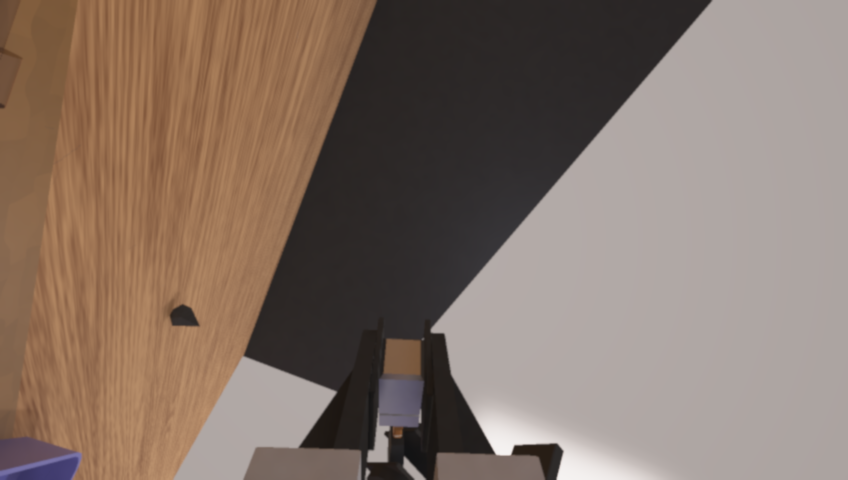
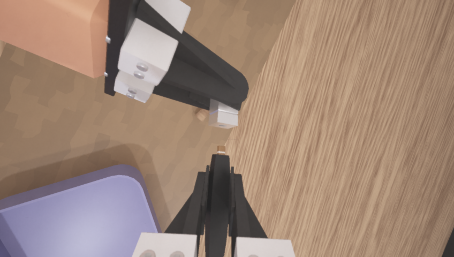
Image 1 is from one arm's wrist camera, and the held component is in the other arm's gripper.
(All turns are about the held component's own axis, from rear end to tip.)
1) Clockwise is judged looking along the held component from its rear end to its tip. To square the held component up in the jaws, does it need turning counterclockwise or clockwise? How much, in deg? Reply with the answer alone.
Counterclockwise, 32 degrees
